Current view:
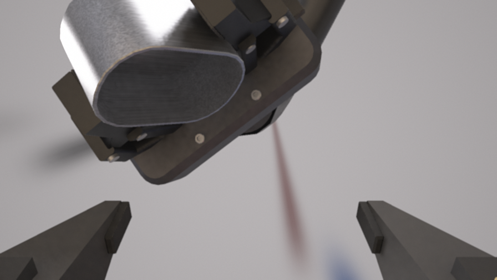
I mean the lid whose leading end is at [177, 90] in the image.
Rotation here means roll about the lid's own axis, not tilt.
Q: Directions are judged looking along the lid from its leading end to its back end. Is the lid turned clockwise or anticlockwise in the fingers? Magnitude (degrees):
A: anticlockwise, 30°

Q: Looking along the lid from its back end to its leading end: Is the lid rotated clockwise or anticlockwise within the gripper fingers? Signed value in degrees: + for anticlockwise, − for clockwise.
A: -30
